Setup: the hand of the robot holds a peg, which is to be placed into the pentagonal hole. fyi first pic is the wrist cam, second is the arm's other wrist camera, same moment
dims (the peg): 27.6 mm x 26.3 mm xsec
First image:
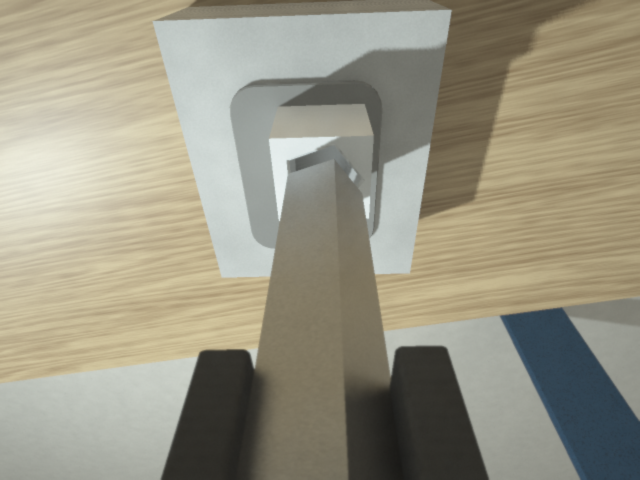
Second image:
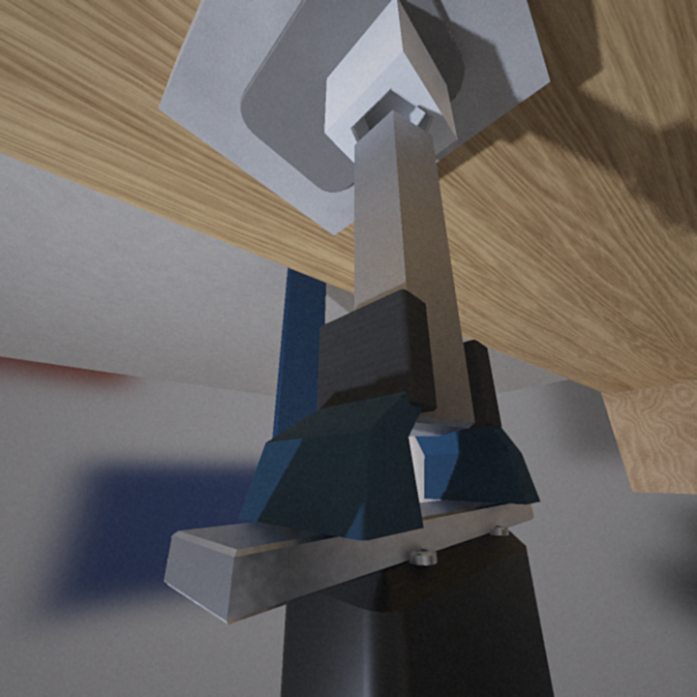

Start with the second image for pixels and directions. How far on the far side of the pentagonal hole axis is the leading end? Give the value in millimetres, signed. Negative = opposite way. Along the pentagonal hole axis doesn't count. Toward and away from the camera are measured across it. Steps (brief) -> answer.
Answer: The second image: leading end at [392, 150], pentagonal hole at [391, 136]
The first image: leading end at [322, 192], pentagonal hole at [322, 181]
Let g be the gap along the axis, d the offset away from the second image's camera, and s the offset to the right in the second image
s ≈ -0.1 mm
In the second image it looks 4.5 mm out along the axis: 0.56 g + 0.83 d = 4.5
In the first image it looks -0.2 mm across the axis (right is positive): 0.86 d + 0.51 s = -0.2
Solving: g = 8.3 mm, d = -0.2 mm
So: -0.2
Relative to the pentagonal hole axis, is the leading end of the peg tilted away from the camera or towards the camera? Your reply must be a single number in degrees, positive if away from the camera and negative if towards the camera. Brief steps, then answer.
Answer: If it were straight, the peg would be seen about 36° from end-on
It's seen about 35° from end-on
Its back end leans 36 - 35 = 1° towards the camera, so its leading end points away from the camera
So: 1
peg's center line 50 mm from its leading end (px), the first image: [320, 292]
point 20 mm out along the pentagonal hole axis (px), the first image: [322, 210]
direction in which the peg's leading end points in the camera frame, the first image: [0.01, -0.61, 0.79]
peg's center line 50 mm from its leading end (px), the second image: [400, 259]
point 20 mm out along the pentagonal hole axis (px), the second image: [394, 173]
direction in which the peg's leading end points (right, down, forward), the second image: [0.01, -0.92, 0.38]
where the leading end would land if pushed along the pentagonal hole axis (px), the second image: [391, 135]
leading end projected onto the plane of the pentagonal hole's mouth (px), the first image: [322, 181]
